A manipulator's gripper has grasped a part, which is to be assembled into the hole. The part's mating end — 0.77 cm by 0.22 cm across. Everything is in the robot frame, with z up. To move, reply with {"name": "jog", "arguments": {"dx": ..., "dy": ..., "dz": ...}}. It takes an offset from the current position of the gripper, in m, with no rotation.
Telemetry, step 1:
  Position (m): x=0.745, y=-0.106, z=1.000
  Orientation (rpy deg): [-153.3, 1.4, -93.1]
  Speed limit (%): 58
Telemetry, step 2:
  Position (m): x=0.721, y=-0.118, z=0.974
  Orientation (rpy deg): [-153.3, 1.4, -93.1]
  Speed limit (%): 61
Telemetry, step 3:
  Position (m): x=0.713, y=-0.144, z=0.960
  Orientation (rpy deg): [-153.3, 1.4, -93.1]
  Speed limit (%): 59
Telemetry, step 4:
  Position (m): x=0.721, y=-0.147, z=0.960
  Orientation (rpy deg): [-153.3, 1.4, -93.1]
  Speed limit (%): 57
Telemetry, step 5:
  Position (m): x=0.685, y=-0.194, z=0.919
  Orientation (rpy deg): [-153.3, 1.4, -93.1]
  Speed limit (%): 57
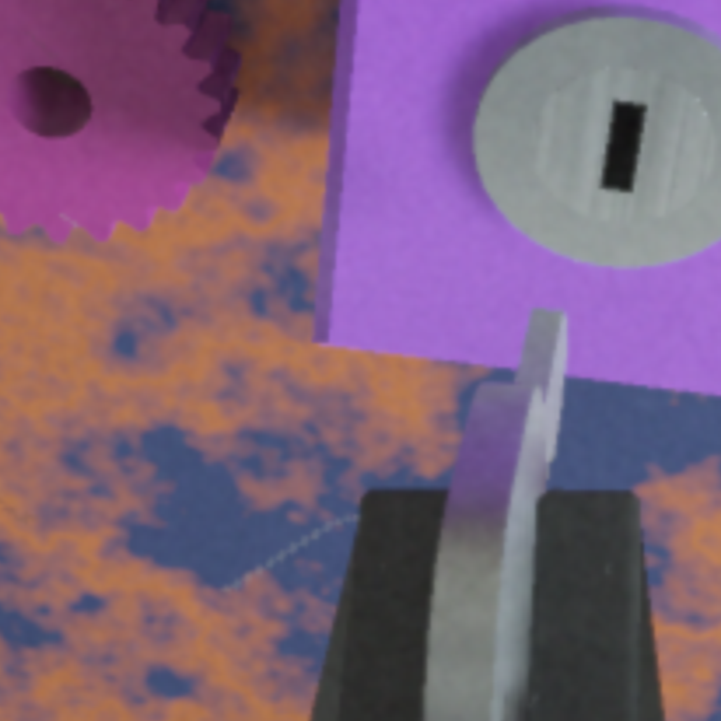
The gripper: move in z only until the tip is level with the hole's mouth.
{"name": "jog", "arguments": {"dx": 0.000, "dy": 0.000, "dz": -0.009}}
